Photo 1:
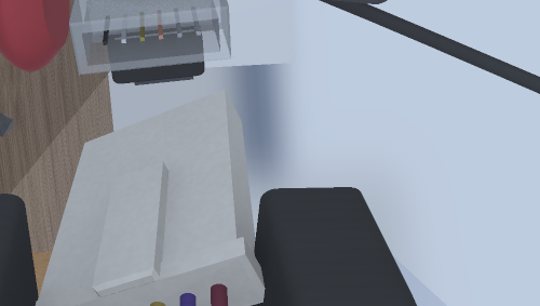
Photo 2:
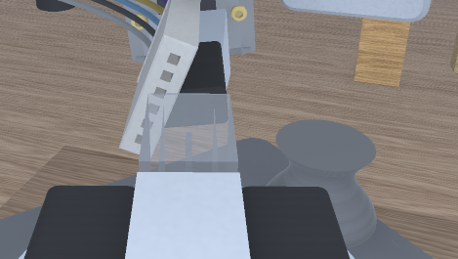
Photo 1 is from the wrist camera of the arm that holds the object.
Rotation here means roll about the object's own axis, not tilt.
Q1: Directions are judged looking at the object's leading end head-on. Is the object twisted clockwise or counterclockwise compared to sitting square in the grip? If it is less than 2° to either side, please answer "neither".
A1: clockwise
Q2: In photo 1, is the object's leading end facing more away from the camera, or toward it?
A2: away
